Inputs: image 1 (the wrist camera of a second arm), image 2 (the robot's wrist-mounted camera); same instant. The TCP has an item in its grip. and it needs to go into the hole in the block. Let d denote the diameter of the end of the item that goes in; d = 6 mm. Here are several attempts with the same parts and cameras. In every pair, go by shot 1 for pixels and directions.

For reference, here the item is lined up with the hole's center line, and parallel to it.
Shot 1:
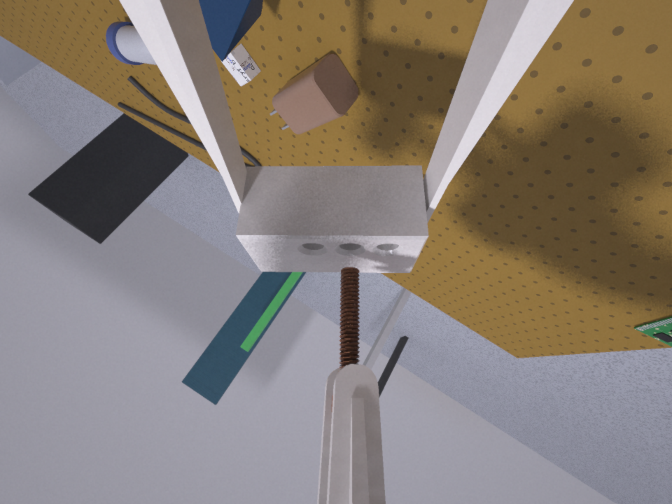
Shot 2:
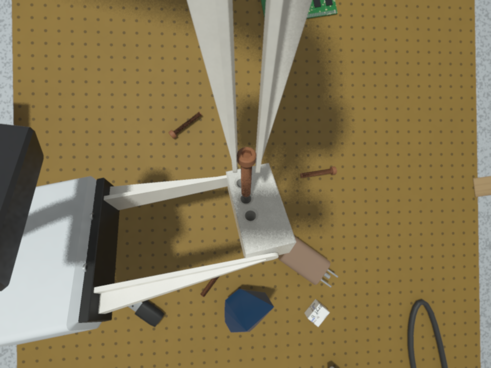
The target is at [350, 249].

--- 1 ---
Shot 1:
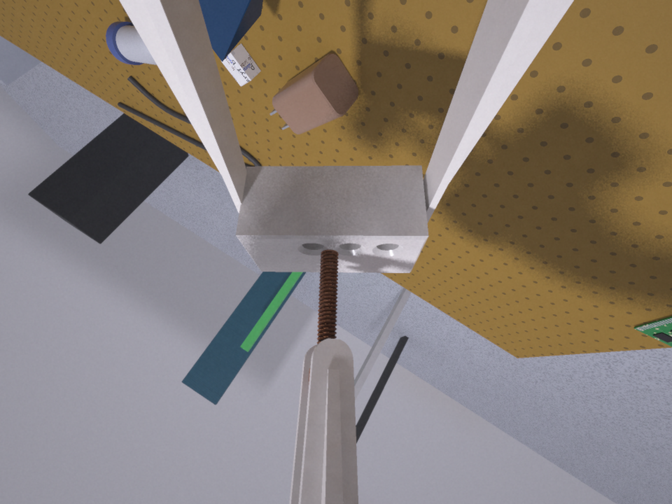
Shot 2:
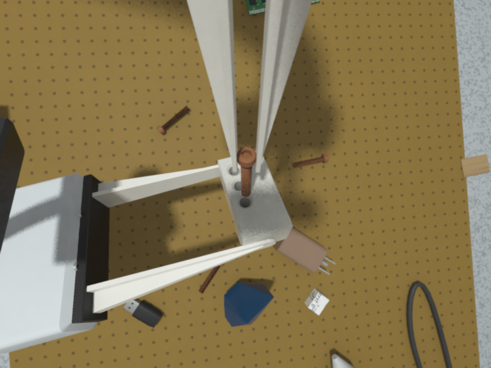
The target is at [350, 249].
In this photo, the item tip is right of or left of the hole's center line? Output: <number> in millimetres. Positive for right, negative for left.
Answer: -6.6

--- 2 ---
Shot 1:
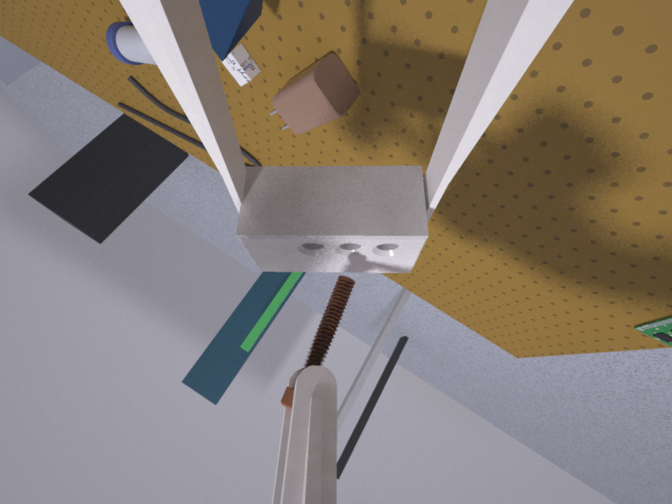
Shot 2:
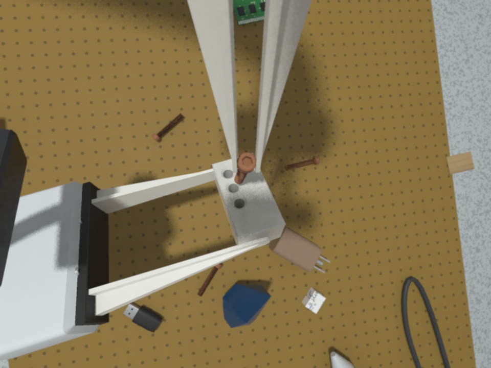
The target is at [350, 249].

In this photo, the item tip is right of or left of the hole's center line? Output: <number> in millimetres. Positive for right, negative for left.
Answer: -0.9

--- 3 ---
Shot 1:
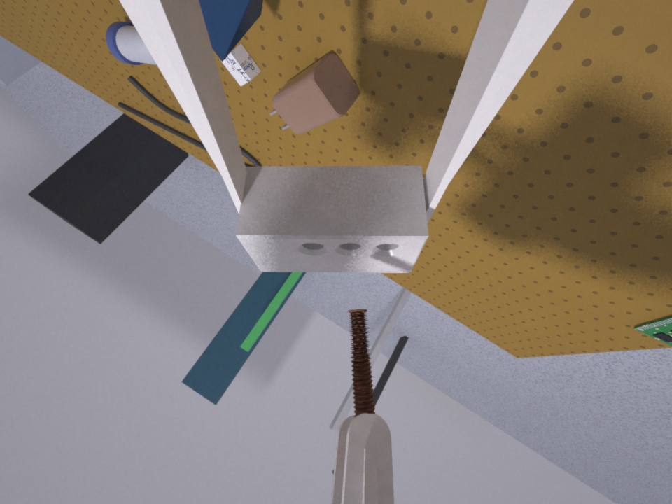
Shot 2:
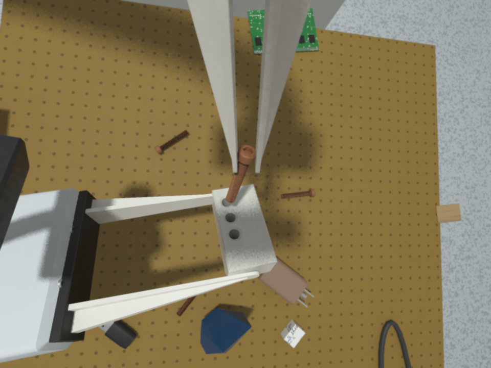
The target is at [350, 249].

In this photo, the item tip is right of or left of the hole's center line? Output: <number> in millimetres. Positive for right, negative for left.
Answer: 2.3

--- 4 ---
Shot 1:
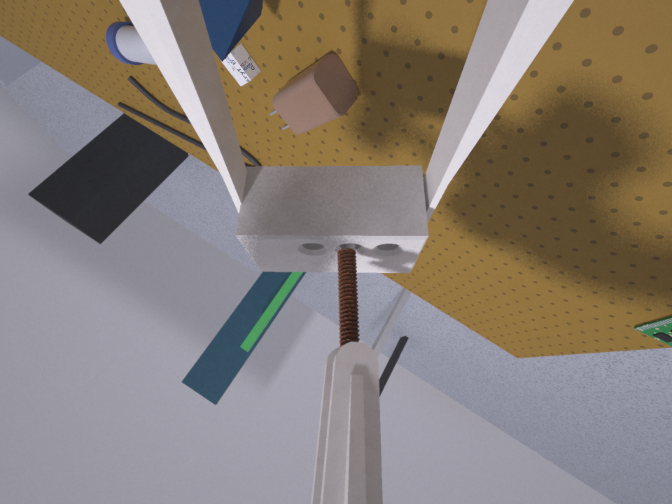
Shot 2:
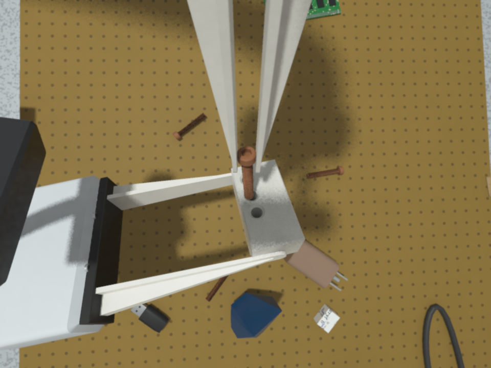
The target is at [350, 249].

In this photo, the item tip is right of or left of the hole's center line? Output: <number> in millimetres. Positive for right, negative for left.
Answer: -1.1

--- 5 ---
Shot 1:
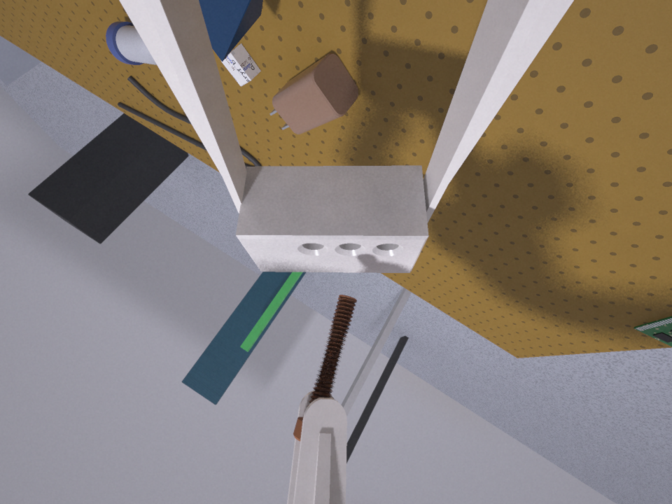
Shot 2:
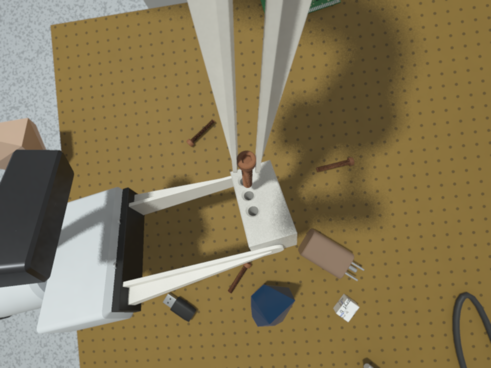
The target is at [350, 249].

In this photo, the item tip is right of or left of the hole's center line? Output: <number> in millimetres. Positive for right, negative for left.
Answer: -0.5
